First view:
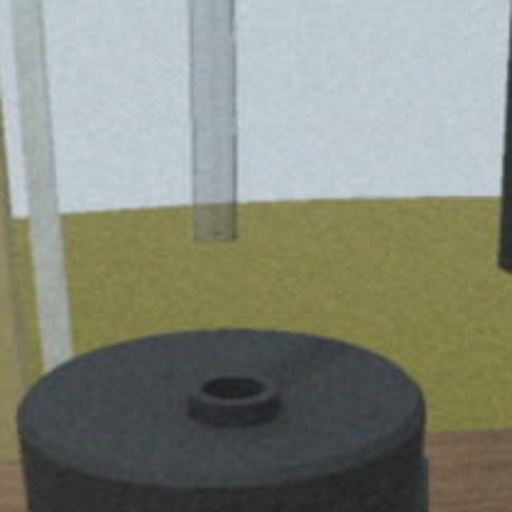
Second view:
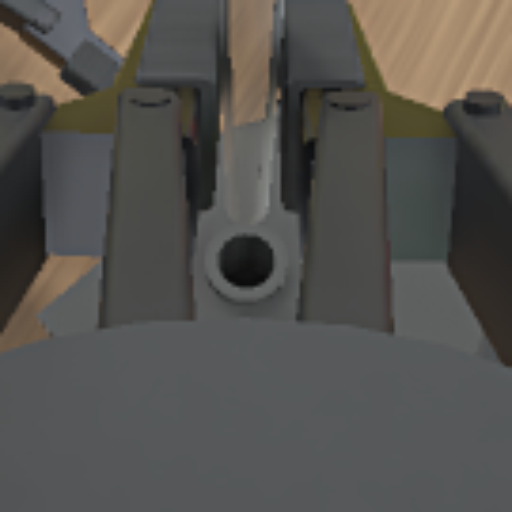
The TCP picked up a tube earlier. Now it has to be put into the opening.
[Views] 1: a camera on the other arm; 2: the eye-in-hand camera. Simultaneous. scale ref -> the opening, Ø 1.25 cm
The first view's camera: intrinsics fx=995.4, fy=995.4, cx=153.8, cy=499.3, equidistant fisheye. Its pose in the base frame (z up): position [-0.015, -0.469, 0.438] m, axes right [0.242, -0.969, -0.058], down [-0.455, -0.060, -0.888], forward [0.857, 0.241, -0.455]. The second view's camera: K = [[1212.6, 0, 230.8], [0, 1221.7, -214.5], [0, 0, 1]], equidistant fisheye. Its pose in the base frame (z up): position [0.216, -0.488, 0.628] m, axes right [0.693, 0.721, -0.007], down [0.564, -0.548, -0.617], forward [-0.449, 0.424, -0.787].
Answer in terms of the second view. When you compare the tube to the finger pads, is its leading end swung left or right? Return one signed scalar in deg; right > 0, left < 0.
0

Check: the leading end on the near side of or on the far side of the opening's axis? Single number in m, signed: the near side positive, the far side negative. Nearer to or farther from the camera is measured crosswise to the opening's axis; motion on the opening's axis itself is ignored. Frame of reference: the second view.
-0.0030

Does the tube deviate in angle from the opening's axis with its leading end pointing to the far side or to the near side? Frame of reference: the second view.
Far side

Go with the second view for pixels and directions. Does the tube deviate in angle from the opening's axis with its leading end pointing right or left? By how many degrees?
0°

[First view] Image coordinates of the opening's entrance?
x=233, y=387

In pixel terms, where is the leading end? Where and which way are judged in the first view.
x=215, y=238

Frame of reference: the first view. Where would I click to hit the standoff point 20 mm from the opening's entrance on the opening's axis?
x=230, y=288

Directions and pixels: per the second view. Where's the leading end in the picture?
x=247, y=205

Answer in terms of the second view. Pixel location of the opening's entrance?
x=246, y=261

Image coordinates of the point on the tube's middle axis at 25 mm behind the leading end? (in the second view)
x=248, y=165

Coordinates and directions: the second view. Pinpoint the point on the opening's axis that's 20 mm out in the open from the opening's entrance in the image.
x=246, y=234

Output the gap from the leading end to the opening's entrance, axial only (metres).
0.0301

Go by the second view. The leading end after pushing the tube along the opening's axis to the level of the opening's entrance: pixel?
x=246, y=248

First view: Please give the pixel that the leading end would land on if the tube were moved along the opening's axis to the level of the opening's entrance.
x=221, y=391
